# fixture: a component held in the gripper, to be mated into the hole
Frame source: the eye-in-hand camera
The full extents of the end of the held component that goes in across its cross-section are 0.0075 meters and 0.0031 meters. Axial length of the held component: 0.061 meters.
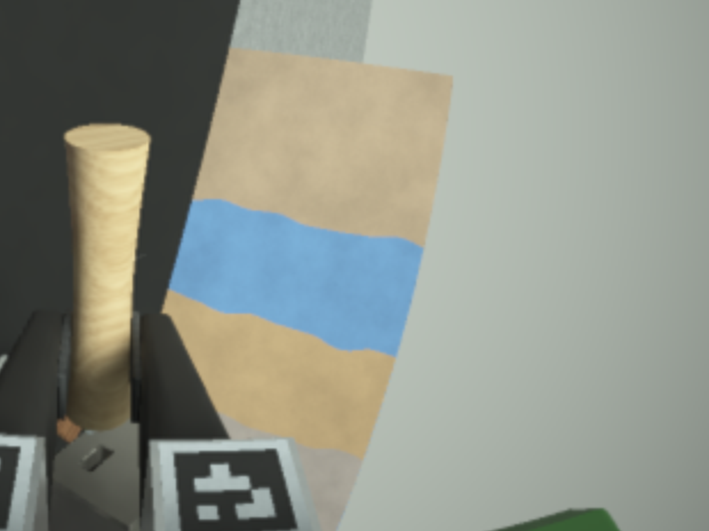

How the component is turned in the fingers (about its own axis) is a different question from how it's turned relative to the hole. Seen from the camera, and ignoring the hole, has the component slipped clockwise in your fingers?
No

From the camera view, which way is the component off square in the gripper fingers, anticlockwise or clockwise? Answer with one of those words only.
anticlockwise

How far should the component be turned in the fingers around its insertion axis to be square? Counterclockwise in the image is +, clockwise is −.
-30°

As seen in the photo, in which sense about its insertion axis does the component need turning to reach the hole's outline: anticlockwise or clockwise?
anticlockwise

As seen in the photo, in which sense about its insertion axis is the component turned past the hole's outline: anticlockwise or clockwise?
clockwise

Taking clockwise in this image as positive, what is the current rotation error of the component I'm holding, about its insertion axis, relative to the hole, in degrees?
+22°
